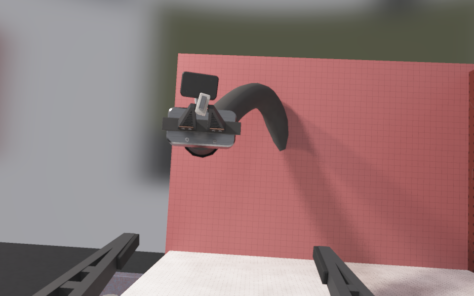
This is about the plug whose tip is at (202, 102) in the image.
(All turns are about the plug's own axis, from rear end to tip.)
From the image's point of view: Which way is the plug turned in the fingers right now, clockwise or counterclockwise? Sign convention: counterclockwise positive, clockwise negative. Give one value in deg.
-12
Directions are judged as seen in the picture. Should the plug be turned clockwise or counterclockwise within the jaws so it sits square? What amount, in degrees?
12° counterclockwise
